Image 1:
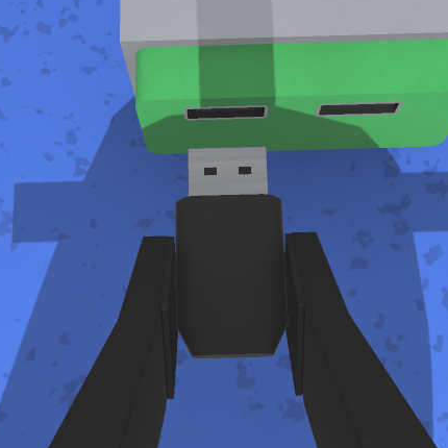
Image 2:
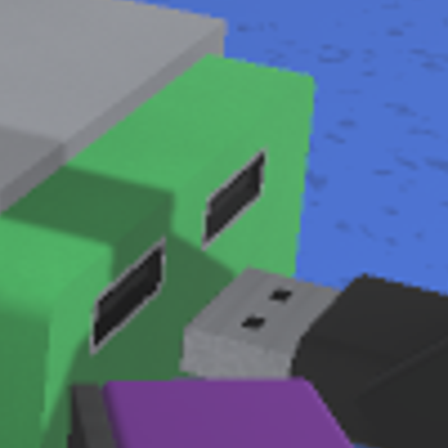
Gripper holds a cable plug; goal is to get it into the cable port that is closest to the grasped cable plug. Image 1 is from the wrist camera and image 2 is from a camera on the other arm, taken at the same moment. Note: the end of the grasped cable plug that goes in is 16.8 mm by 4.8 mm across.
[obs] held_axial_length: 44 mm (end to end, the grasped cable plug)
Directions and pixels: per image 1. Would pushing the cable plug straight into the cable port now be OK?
Yes. It's lined up and straight, so slide it straight in.

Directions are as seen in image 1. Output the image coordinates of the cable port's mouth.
[225, 112]

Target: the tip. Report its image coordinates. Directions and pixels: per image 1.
[226, 151]

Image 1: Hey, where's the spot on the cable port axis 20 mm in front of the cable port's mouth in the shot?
[228, 198]

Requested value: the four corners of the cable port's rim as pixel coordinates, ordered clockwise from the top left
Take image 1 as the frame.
[186, 109], [265, 106], [263, 116], [187, 118]

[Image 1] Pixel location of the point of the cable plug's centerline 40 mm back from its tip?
[232, 335]

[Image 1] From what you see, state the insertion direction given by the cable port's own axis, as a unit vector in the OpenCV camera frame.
[-0.03, -0.95, 0.31]

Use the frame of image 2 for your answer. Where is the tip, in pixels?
[213, 316]

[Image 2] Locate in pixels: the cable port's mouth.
[128, 294]

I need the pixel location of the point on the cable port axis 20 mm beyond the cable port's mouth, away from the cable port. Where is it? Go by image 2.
[317, 344]

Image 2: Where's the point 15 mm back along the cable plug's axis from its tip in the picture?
[358, 355]

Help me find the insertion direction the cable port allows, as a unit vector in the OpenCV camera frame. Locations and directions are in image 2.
[-0.85, -0.21, 0.49]

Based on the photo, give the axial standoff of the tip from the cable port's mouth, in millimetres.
9.2 mm

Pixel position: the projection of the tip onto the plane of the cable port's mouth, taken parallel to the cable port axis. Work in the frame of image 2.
[128, 294]

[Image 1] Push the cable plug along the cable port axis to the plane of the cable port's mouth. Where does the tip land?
[225, 112]
